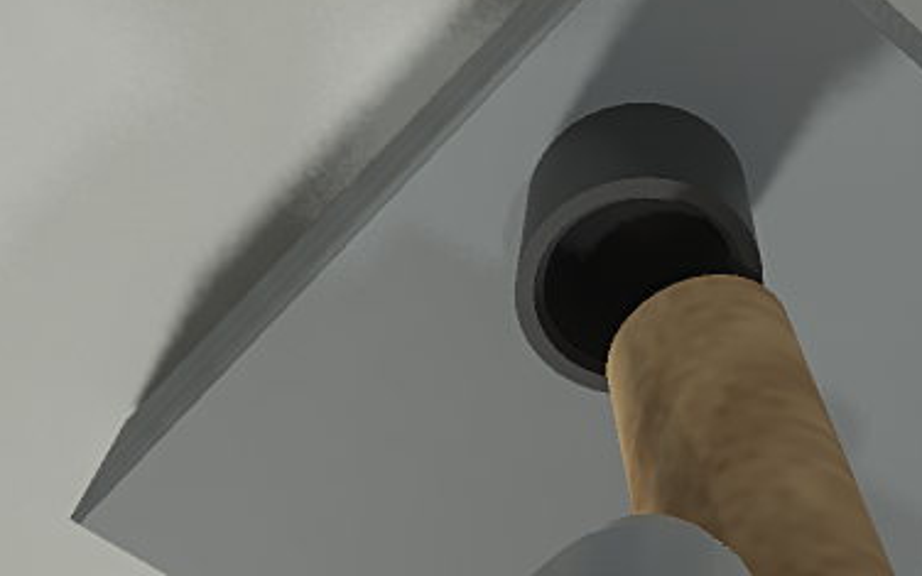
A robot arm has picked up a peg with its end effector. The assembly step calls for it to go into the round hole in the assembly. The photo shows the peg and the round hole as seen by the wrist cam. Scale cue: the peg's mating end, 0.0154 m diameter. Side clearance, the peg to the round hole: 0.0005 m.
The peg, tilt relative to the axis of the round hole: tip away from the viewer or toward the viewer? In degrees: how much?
Toward, 5°
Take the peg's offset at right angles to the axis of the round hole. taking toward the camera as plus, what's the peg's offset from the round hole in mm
-3.1 mm
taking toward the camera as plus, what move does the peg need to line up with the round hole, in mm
+3.1 mm
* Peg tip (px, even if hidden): x=695, y=337
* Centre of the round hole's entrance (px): x=640, y=289
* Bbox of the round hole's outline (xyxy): [542, 202, 735, 372]
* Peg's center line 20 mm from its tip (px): x=758, y=545
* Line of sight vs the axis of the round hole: 35°
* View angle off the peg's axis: 44°
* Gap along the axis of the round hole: 2.8 mm
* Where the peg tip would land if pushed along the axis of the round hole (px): x=693, y=315
